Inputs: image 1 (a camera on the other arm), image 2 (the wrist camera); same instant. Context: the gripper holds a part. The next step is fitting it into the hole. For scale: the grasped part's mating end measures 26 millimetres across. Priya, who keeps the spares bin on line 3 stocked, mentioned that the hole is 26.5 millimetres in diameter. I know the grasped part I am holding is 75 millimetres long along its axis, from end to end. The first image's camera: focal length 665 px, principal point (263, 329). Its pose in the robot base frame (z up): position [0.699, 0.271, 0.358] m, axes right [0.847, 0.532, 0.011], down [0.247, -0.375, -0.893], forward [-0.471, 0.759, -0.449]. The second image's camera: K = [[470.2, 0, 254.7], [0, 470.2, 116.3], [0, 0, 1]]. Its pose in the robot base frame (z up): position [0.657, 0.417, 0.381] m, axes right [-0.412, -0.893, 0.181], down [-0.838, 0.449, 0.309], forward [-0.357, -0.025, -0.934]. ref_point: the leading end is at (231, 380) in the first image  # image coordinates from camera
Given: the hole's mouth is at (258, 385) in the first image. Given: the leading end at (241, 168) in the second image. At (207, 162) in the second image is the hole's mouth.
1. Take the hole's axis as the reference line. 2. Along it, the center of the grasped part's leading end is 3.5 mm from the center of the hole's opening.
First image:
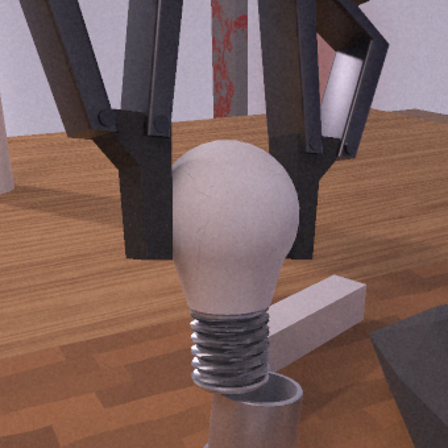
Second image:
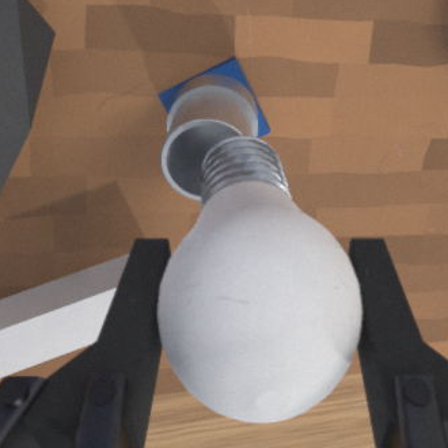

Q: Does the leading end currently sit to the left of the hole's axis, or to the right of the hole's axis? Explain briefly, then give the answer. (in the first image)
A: Leading end at (231, 380), hole at (258, 385)
Gap along the axis ≈ 3.5 mm
Pushed straight in, it lands at (230, 390)
Its miss has a component of 27.8 px to the left
Scale that way ≈ 3.0 px/mm
Offset = 27.8 / 3.0 = 9.3 mm
Final answer: left
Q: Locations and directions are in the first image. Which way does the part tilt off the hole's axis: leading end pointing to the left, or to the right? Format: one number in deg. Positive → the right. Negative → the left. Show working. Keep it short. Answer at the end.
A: Leading end at (231, 380)
50 mm back along its center line: (228, 227)
If it were straight, that would be at (246, 228)
The difference has a component of 18.3 px to the left
At about 3.29 px/mm, that's 18.3 / 3.29 = 5.6 mm
Its rear end leans asin(5.6 / 50) = 6° that way, so its leading end points to the right
Final answer: 6
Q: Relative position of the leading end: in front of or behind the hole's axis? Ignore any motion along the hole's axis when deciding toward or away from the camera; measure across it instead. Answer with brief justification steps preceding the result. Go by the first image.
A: The first image: leading end at (231, 380), hole at (258, 385)
The second image: leading end at (241, 168), hole at (207, 162)
Let g be the gap along the axis, d the offset away from the first image's camera, and s the offset to the right in the first image
s ≈ -9.3 mm
In the first image it looks 0.8 mm out along the axis: 0.92 g + 0.39 d + 0.01 s = 0.8
In the second image it looks 0.2 mm out along the axis: 0.48 g + 0.8 d - 0.37 s = 0.2
Solving: g = 3.6 mm, d = -6.2 mm
Final answer: in front
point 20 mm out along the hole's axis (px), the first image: (264, 329)
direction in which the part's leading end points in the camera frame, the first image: [0.00, 0.96, 0.29]
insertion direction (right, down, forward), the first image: [-0.11, 0.95, 0.31]
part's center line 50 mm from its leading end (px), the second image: (257, 289)
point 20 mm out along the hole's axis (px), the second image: (201, 195)
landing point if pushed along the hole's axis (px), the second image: (241, 163)
